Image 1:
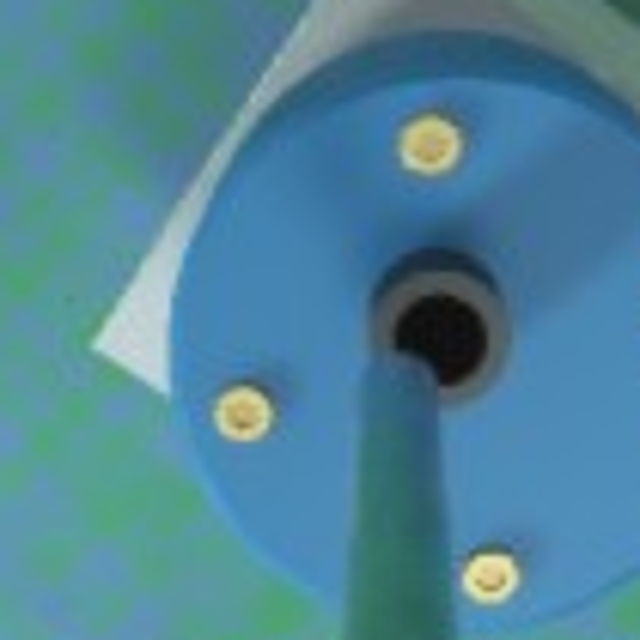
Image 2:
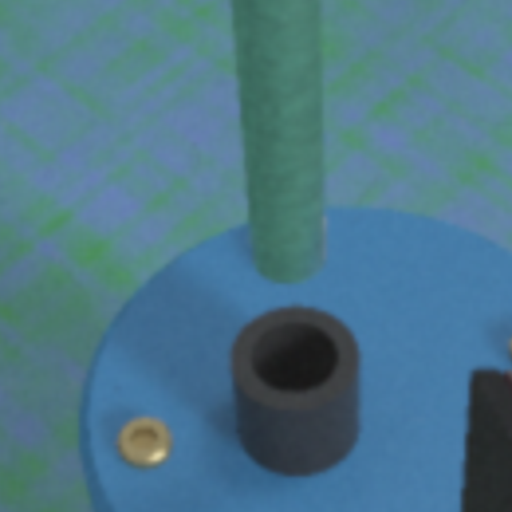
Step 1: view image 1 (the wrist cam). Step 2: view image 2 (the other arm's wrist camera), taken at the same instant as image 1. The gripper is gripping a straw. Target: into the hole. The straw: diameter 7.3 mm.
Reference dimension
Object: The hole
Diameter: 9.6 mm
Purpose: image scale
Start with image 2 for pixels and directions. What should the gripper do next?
Shift the straw 4.4 mm to the far side. Then push it straight in.
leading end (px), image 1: [397, 391]
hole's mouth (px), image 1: [439, 341]
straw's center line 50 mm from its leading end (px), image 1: [399, 563]
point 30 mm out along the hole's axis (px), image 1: [449, 414]
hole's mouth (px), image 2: [294, 357]
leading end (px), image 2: [289, 255]
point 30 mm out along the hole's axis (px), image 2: [284, 170]
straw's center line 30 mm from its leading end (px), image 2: [276, 23]
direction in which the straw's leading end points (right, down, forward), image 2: [0.10, 0.59, 0.80]
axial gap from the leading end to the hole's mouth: 22.7 mm
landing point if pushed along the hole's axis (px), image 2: [296, 389]
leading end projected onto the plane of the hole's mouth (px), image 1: [395, 337]
